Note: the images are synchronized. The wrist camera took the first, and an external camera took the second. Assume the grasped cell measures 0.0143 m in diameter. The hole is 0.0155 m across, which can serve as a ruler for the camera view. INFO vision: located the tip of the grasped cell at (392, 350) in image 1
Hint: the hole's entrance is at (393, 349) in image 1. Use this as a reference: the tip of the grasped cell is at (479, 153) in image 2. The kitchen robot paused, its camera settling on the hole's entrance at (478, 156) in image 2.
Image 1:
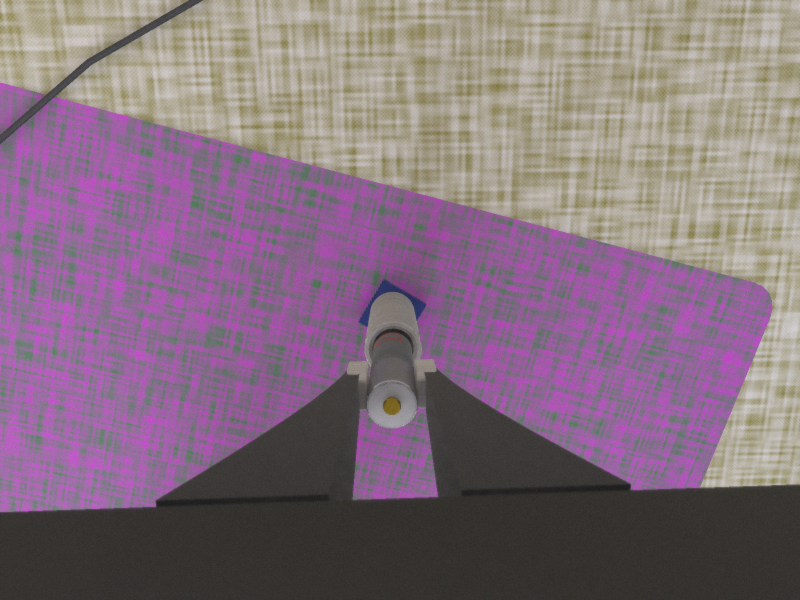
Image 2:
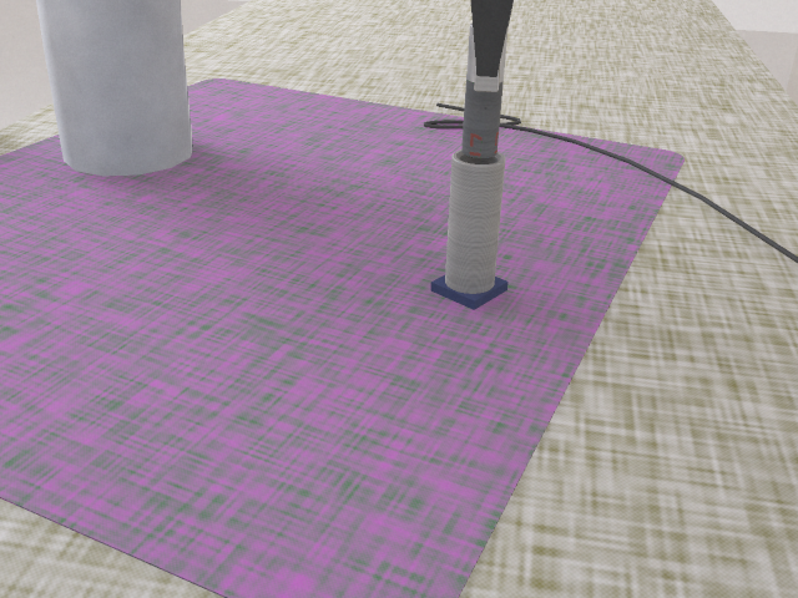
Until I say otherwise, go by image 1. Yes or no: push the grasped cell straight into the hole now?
Yes. It's lined up and straight, so slide it straight in.
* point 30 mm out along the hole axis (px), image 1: (393, 378)
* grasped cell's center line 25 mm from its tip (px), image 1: (392, 373)
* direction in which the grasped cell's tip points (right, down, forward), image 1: [-0.01, -0.20, 0.98]
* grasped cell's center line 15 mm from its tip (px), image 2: (482, 116)
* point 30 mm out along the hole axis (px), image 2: (484, 82)
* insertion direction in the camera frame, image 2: [-0.02, 0.87, 0.50]
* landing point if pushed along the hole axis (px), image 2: (479, 156)
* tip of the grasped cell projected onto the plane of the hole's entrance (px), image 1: (392, 349)
